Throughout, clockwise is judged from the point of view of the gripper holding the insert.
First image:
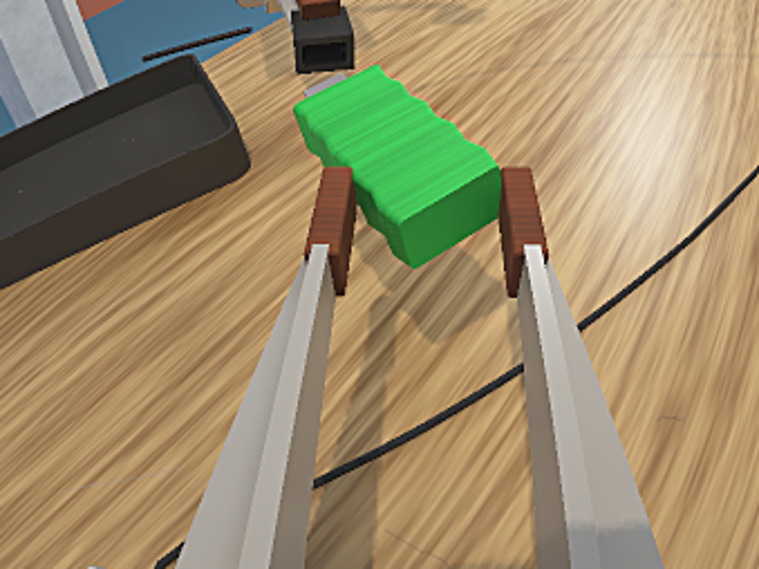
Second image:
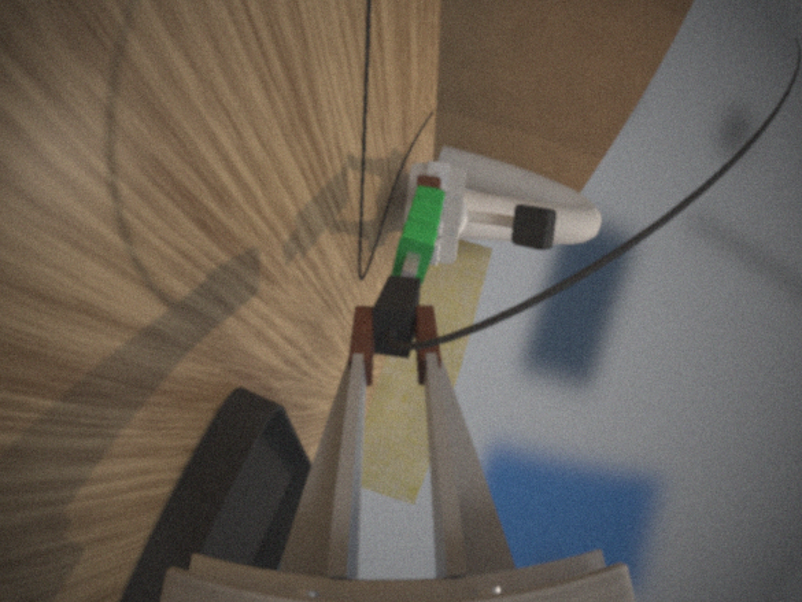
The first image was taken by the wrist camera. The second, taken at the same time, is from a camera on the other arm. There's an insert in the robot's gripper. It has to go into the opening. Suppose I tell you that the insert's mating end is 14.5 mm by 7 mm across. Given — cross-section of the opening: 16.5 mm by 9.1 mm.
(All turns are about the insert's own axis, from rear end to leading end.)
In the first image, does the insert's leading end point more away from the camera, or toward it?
Away

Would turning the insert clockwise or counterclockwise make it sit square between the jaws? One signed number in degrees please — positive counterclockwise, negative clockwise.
-11

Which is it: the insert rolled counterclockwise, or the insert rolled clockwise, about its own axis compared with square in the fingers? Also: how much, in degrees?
11 degrees counterclockwise
